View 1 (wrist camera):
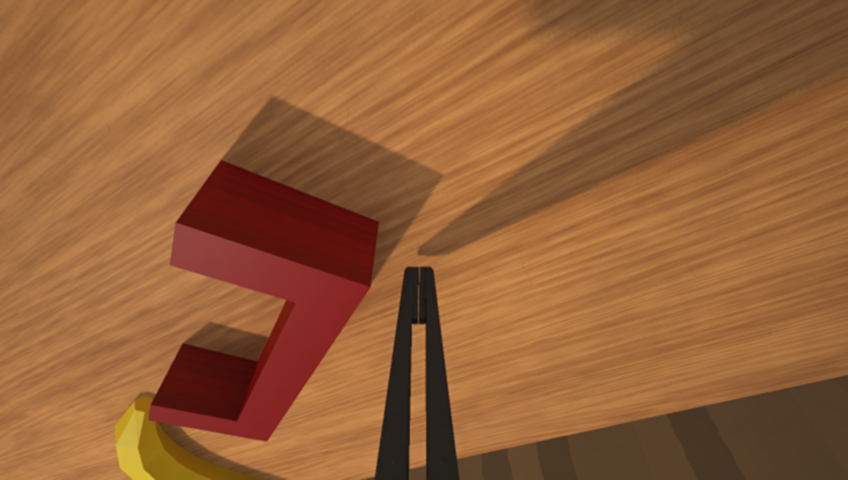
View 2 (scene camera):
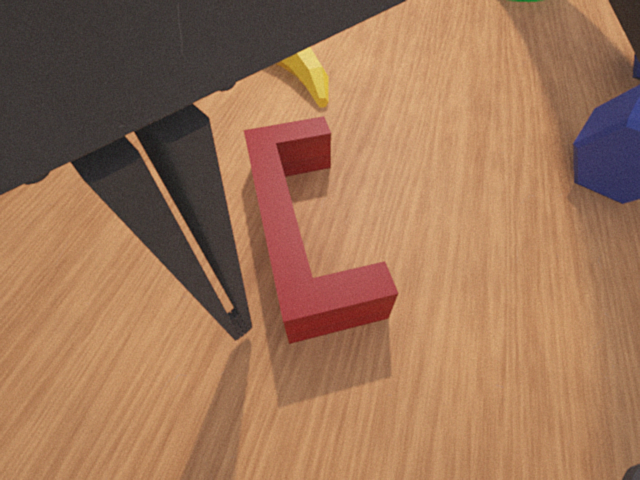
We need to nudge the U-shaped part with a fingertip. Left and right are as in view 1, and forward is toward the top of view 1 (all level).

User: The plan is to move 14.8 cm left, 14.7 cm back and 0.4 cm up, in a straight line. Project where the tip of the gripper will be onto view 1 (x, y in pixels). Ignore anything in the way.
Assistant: (174, 443)

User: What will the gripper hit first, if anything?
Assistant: The U-shaped part
